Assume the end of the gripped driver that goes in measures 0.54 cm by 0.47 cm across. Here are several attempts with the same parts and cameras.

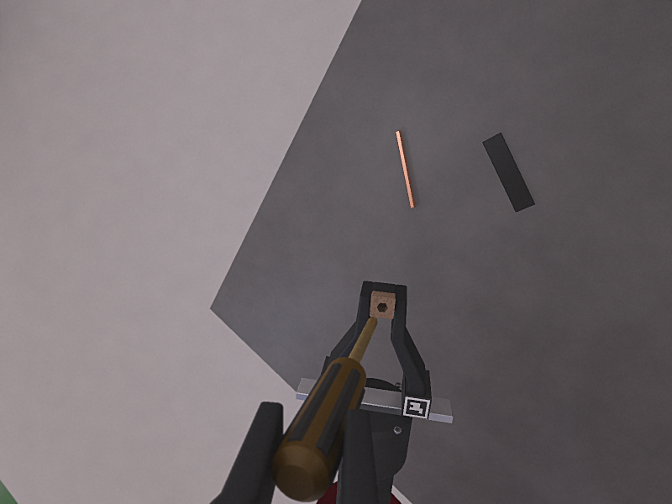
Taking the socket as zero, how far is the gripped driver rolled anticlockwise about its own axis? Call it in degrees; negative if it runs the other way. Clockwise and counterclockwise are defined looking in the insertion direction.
-17
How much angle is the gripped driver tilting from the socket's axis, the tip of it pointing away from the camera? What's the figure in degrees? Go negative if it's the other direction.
5
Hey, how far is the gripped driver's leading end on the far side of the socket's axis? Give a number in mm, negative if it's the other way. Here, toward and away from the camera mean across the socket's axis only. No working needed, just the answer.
6.5
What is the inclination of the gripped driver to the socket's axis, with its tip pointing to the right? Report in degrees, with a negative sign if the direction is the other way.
6
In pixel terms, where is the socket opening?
[382, 307]
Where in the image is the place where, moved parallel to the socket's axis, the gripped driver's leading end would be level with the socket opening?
[373, 317]

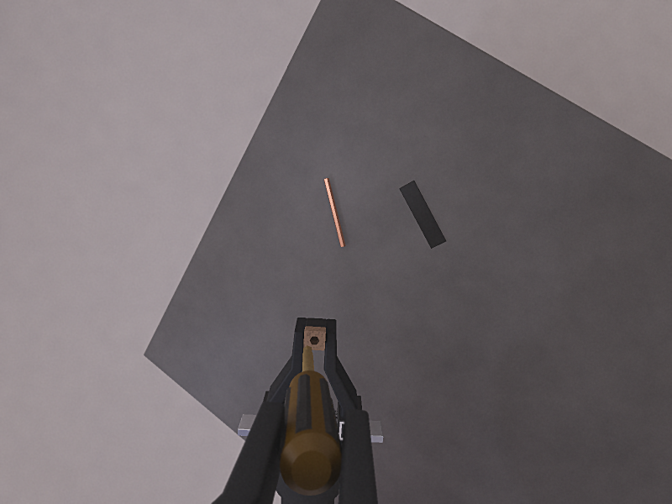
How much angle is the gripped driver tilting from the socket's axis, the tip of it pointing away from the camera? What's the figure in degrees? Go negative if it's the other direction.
11
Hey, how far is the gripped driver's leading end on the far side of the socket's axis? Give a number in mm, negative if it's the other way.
-4.3
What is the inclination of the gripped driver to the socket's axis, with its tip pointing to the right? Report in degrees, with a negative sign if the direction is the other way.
-3
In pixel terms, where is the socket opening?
[314, 340]
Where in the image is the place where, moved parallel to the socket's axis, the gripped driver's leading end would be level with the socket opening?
[310, 333]

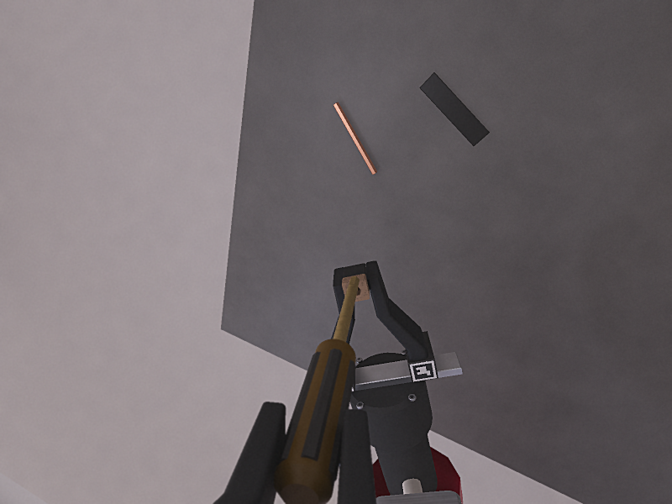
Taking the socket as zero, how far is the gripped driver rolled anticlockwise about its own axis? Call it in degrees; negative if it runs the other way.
-3
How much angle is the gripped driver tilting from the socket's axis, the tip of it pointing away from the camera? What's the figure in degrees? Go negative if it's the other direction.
-1
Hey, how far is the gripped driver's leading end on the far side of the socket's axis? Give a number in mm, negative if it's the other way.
-8.4
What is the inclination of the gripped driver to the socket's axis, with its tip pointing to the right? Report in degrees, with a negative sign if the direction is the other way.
5
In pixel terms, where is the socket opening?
[355, 291]
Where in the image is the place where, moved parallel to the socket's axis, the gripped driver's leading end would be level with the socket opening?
[354, 277]

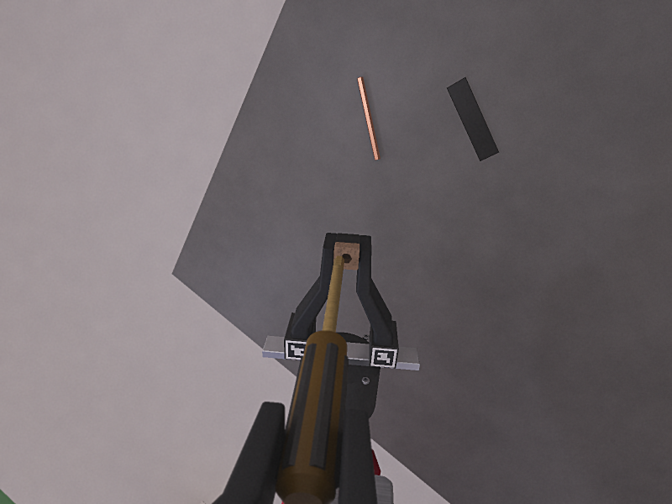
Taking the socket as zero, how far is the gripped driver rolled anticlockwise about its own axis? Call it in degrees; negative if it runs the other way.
1
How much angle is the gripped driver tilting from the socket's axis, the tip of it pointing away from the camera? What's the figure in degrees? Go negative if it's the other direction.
-8
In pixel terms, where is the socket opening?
[346, 258]
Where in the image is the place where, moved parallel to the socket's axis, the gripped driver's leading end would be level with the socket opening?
[339, 257]

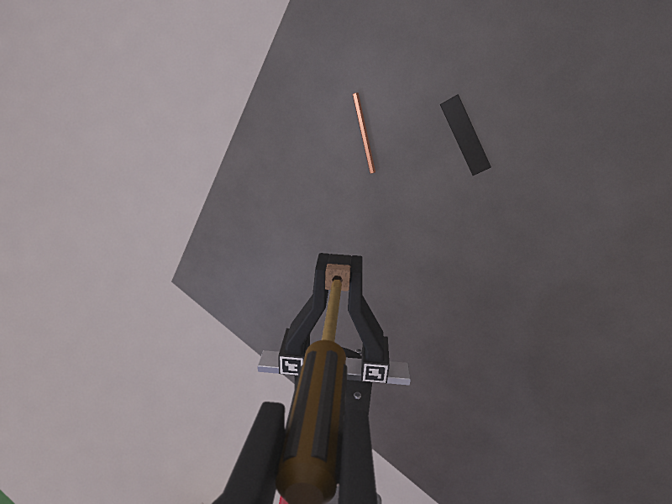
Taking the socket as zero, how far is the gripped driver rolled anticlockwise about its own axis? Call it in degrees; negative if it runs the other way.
0
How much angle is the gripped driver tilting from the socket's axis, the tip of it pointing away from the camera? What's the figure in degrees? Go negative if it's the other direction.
0
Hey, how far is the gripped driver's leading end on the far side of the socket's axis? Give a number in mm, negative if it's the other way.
-0.1
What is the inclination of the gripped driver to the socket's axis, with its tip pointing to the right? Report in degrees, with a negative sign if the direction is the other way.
0
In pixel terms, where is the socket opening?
[337, 280]
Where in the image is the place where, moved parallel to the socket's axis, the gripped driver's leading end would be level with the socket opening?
[337, 280]
